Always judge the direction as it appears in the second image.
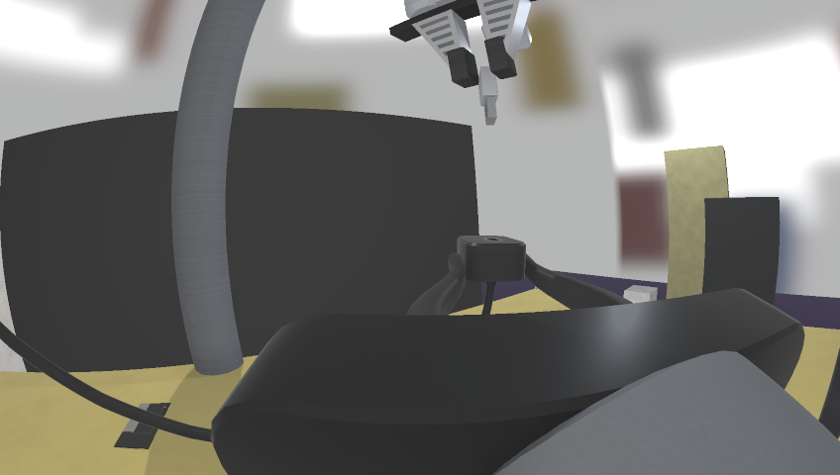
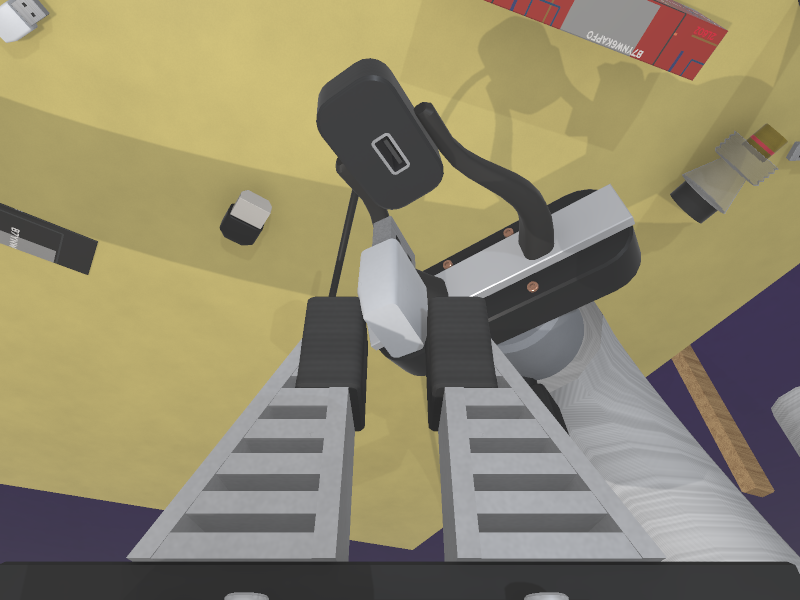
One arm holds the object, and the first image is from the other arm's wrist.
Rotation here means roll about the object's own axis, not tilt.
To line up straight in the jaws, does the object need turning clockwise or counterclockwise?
Clockwise
